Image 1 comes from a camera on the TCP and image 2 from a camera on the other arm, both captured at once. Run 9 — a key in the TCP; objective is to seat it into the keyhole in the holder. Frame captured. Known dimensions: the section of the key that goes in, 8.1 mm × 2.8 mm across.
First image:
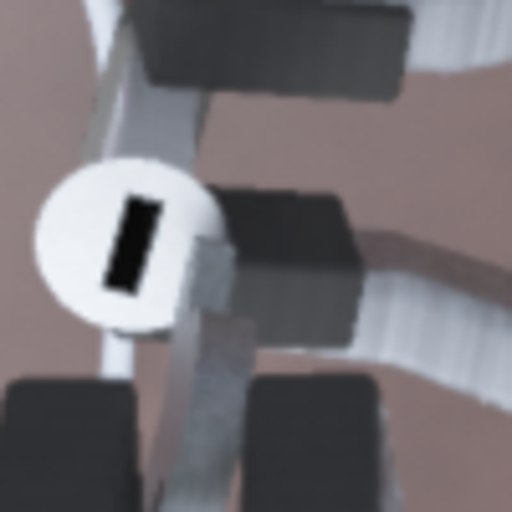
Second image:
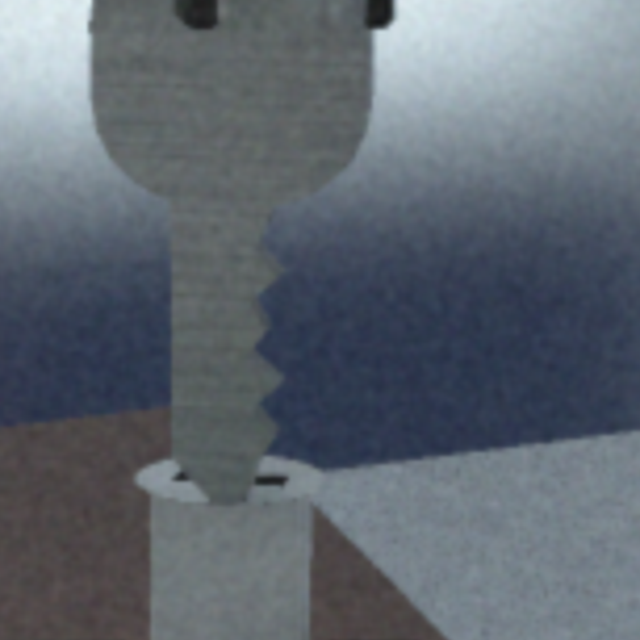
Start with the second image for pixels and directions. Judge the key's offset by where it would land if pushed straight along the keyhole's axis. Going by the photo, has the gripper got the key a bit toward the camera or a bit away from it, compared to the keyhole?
A bit toward the camera, 6 mm.
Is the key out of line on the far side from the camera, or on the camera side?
On the camera side, 6 mm.
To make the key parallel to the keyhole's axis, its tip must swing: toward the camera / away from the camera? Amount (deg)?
Toward, 0.1 degrees
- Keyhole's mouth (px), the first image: (132, 245)
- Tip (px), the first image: (207, 253)
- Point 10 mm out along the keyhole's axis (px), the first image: (123, 308)
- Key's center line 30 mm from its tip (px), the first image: (189, 462)
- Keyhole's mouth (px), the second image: (231, 478)
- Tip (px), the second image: (230, 497)
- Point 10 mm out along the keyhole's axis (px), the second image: (231, 346)
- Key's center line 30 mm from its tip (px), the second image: (232, 73)
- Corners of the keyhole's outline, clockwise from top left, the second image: (180, 470), (290, 476), (283, 487), (172, 481)
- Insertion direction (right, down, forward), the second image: [-0.02, 0.95, 0.32]
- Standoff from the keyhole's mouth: 0 mm
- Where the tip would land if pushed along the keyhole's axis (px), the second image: (230, 499)
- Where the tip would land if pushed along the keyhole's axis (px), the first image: (207, 252)
